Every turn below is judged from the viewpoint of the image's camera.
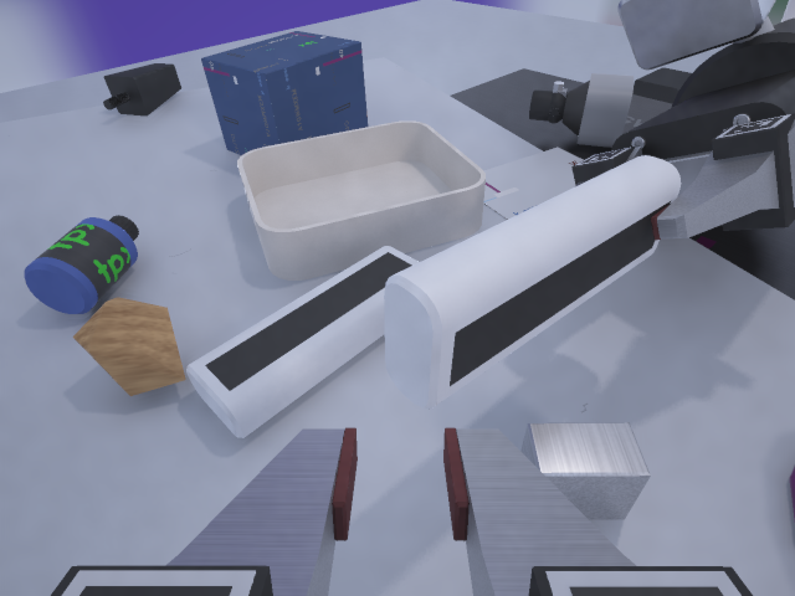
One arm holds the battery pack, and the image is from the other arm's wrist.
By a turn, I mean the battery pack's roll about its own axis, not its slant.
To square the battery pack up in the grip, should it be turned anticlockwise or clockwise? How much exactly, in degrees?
anticlockwise, 28°

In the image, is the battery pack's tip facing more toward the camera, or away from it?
toward
